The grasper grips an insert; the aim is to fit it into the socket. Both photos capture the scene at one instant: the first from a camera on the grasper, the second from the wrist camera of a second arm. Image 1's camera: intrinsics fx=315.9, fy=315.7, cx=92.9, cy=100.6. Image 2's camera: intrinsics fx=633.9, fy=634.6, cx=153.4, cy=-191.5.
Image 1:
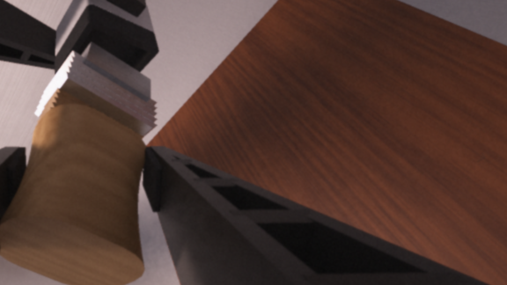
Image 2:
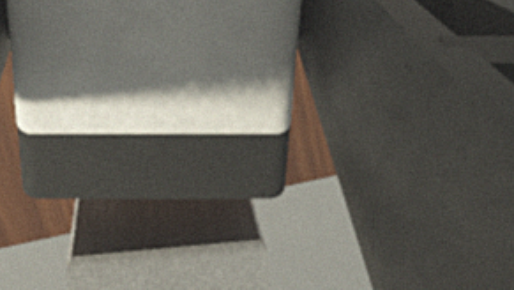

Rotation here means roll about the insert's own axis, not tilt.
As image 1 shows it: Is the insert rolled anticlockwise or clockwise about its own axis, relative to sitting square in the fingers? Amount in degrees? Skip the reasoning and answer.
31 degrees clockwise

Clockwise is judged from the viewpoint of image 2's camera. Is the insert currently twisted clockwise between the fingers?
No

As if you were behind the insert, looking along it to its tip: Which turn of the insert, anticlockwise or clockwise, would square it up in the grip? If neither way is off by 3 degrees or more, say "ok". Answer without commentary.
Anticlockwise

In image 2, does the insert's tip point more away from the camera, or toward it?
Toward

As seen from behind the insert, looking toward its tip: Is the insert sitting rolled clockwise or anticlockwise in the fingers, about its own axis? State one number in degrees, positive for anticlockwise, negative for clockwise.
-31
